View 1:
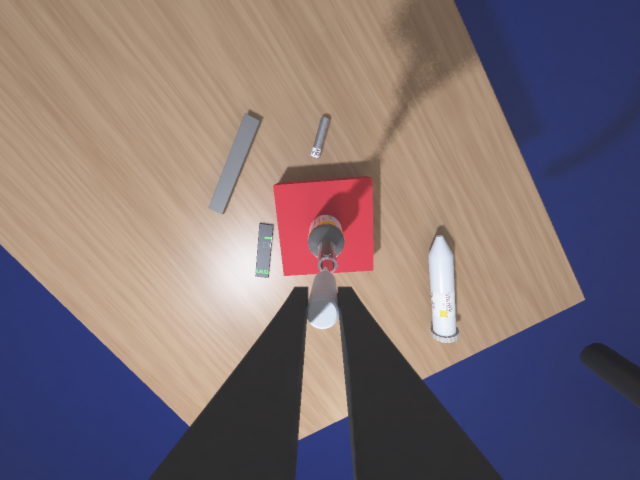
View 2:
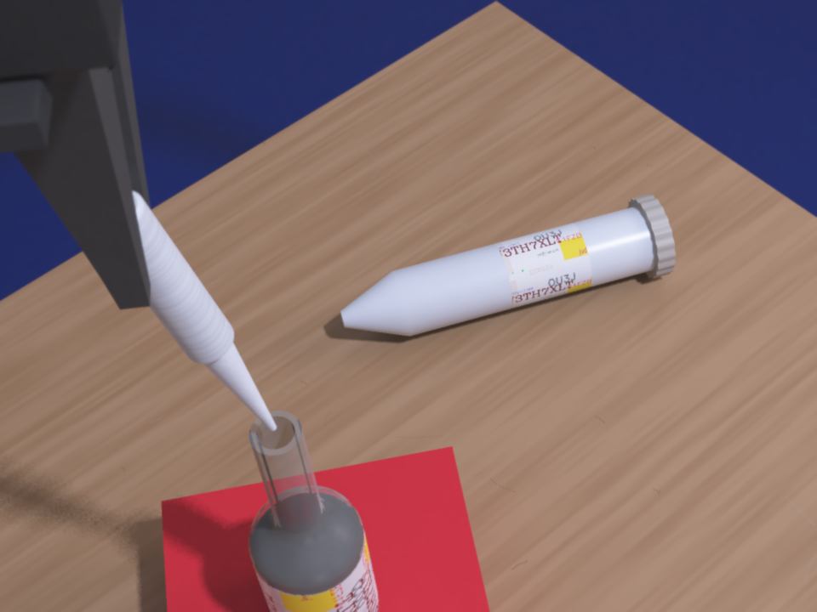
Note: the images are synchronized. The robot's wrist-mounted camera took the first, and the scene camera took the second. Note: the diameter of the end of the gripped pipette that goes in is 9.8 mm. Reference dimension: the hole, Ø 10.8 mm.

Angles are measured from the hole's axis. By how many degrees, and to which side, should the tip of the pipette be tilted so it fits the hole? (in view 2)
11.7° to the left
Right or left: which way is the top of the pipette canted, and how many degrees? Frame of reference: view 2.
Left, 11.7 degrees
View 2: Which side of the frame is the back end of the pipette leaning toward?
Left
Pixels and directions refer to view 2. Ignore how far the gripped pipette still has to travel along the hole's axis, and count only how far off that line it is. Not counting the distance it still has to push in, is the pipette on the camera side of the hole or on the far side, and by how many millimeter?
On the camera side, 1.5 mm.
